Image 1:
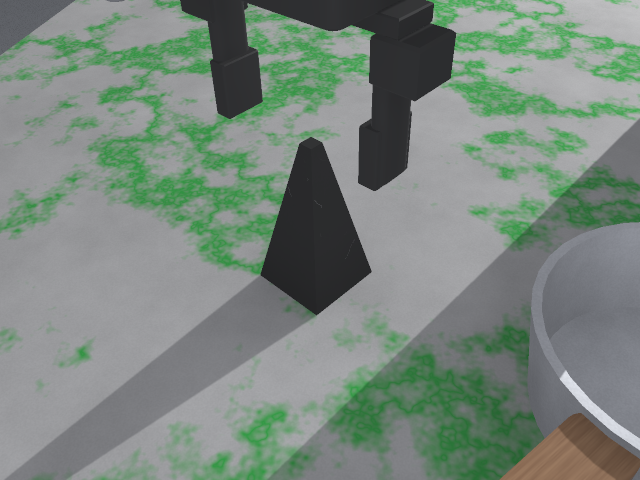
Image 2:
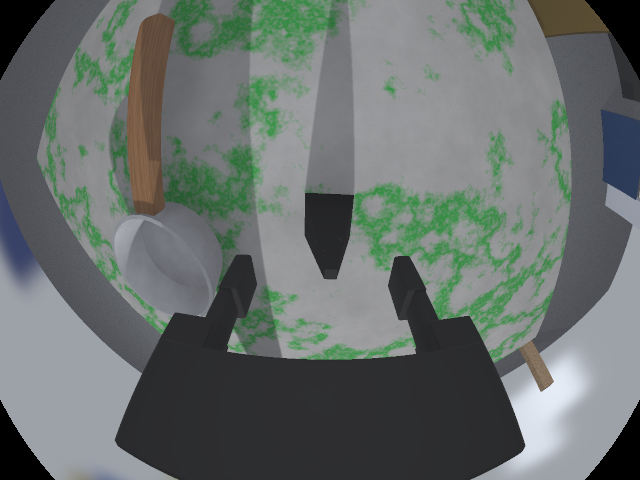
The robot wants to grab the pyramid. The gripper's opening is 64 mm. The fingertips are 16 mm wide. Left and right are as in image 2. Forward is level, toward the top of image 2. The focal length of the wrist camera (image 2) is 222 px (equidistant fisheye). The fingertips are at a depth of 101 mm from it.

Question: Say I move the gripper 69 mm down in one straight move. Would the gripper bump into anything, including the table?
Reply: Yes
